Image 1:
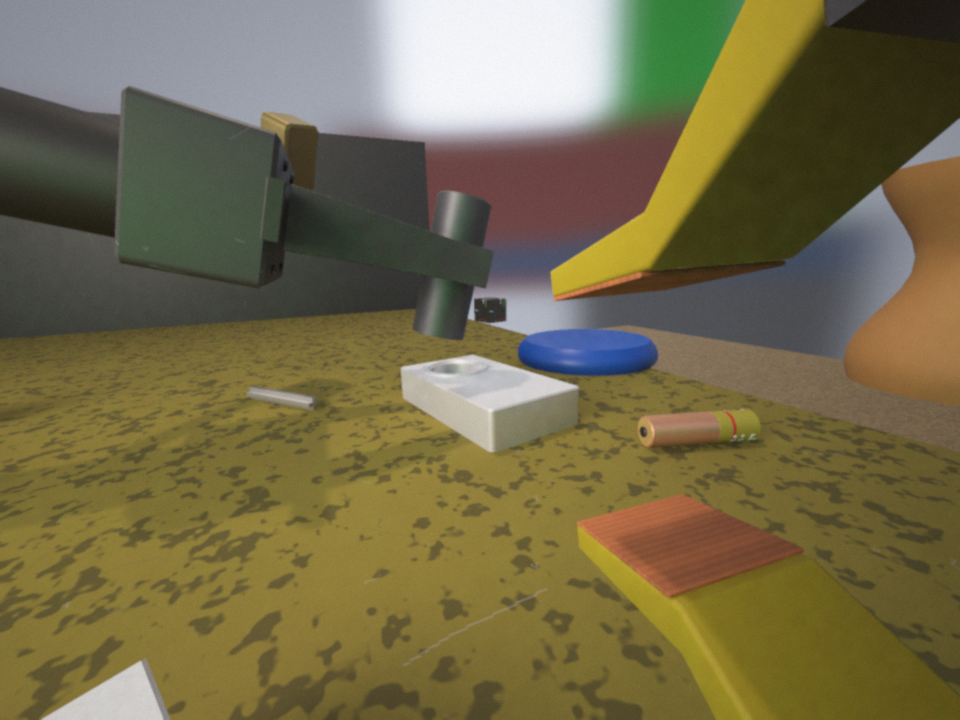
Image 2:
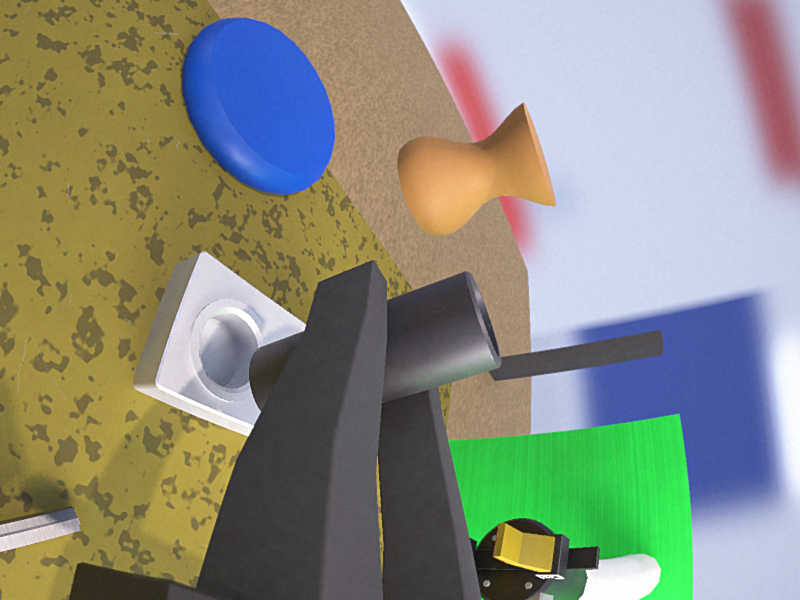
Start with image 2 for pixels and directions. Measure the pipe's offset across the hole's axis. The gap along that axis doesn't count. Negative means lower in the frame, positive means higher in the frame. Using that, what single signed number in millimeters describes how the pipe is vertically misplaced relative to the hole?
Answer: -15.3 mm
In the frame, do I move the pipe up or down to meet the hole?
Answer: up
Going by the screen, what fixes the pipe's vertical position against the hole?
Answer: Bring it higher
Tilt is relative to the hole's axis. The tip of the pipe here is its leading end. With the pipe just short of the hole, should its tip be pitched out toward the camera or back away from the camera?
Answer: Back away from the camera
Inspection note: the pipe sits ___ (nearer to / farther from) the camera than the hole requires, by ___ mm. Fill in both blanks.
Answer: Nearer to, 0.8 mm
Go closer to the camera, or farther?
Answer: Farther.
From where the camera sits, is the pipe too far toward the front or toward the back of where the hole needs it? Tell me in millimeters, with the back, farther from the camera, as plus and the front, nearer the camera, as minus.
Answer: -0.8 mm
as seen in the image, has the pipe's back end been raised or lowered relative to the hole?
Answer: it's been raised.
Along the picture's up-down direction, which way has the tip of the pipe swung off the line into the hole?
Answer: Downward
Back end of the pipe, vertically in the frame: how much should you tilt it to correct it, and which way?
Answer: 9°, down
